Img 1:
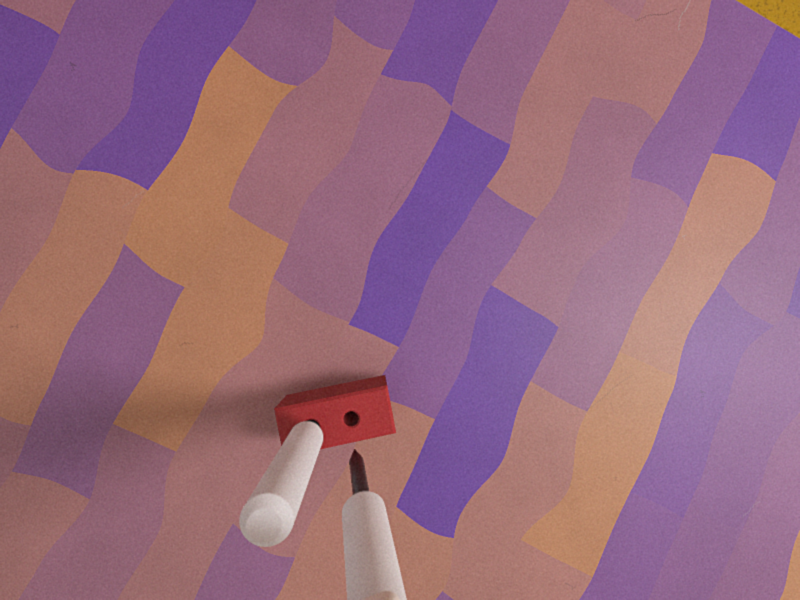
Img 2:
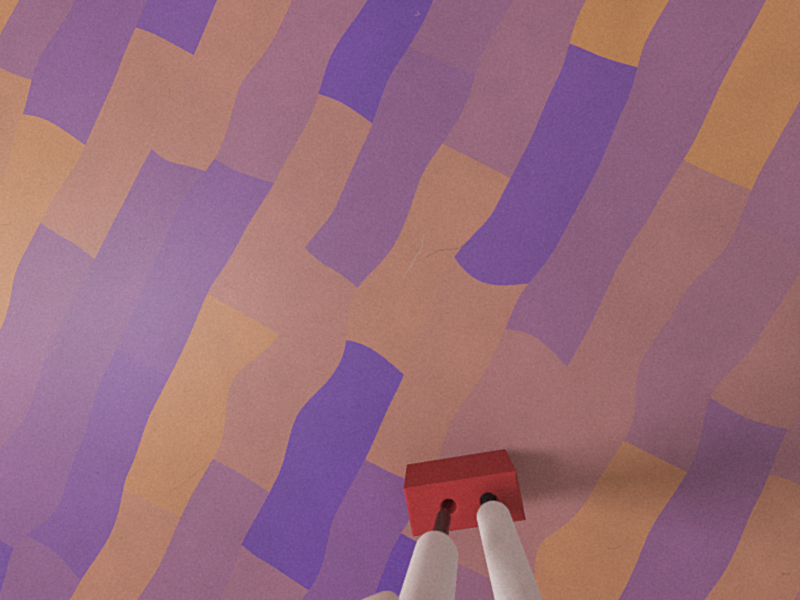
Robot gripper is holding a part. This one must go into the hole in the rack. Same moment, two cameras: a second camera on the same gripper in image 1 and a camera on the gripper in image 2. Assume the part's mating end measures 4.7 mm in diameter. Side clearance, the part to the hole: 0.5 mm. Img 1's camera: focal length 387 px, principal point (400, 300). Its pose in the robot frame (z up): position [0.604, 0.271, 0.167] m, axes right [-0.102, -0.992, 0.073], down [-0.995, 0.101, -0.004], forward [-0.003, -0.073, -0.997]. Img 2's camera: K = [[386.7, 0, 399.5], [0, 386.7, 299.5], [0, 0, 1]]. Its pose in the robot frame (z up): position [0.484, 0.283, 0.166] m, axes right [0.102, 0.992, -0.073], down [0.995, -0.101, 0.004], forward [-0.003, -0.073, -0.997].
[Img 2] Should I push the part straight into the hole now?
No. Tilt the part's rear end 6° right and 9° to the far side, pivoting on its tip. Shift the part 1.4 mm right and 6.5 mm to the far side. Then guide it straight in.
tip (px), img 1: (354, 450)
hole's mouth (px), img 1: (350, 419)
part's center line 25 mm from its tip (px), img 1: (361, 497)
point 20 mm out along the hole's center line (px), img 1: (347, 438)
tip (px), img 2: (445, 509)
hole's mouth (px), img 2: (449, 507)
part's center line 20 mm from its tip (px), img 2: (439, 535)
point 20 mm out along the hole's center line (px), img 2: (452, 540)
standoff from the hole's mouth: 13.2 mm
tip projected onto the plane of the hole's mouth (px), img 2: (443, 489)
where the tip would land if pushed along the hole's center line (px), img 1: (356, 436)
